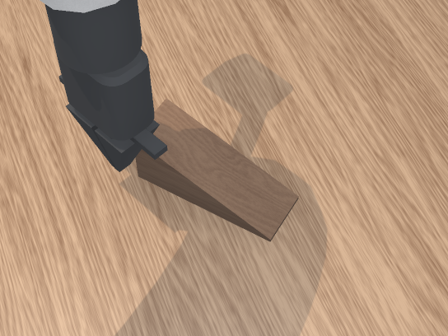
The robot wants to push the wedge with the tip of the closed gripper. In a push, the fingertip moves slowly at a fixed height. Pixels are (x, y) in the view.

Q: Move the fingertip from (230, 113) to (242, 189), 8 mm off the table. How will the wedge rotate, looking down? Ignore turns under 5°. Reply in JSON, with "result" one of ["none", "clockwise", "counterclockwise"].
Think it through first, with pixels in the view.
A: In the view, it goes mostly down.
The center of mass is at (198, 165). Projected to the push's height, it's at (198, 172).
The push's line passes right of the center of mass.
Pushing down, right of the center of mass, turns it clockwise.
Answer: {"result": "clockwise"}
